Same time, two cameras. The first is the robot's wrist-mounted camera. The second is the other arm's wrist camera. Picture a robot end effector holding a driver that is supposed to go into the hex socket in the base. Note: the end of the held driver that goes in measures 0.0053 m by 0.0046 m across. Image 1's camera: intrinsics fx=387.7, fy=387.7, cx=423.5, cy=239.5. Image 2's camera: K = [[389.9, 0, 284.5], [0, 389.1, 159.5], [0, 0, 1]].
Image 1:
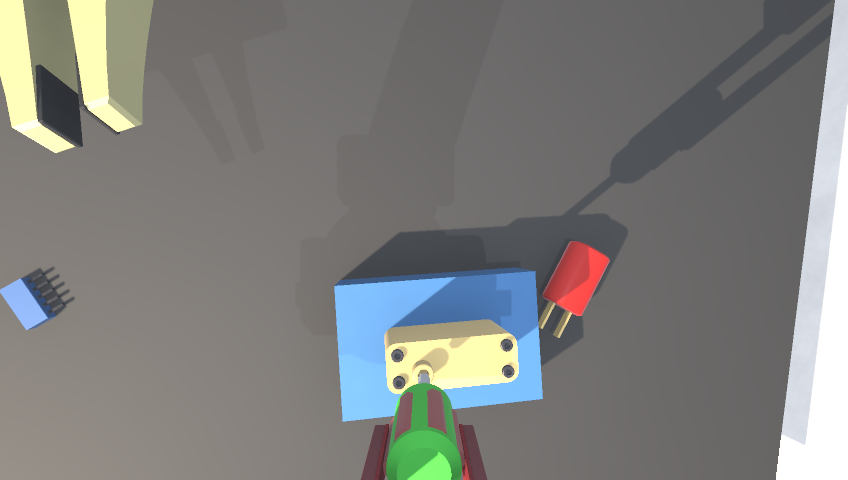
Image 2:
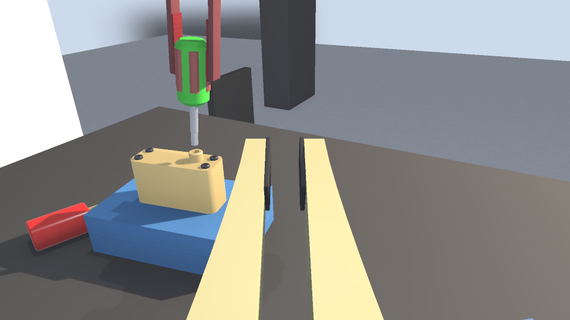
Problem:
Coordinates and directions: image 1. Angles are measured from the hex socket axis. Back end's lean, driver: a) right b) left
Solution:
b
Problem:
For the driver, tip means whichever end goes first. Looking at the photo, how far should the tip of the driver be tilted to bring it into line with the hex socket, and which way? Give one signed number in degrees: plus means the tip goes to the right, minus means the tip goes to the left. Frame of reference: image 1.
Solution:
-6.4°
